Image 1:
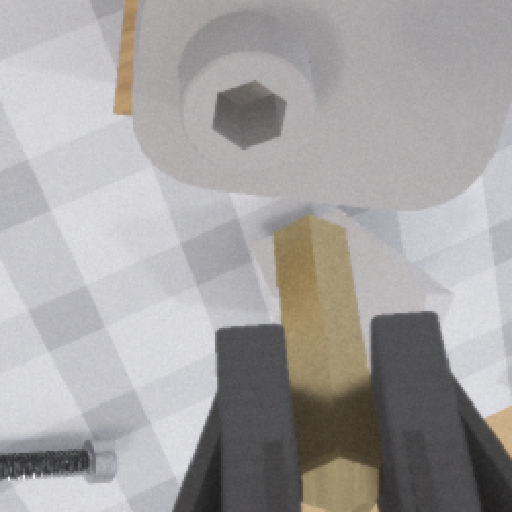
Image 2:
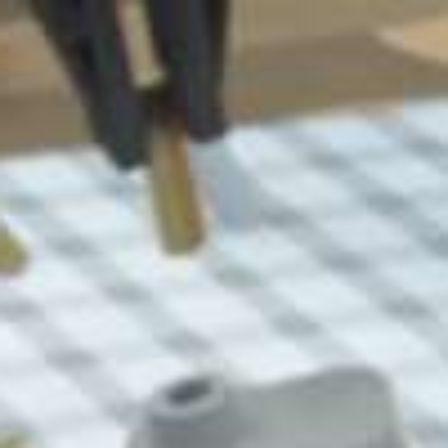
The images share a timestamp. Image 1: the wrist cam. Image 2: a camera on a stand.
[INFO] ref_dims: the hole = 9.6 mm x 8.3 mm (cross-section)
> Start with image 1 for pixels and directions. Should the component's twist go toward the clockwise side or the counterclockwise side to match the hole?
clockwise

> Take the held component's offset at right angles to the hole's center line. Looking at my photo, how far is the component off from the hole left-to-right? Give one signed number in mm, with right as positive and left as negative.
+5 mm

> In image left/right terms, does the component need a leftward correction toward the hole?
Yes

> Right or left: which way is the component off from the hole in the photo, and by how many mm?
Right, 5 mm

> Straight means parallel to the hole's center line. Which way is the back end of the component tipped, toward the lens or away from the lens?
Away from the lens
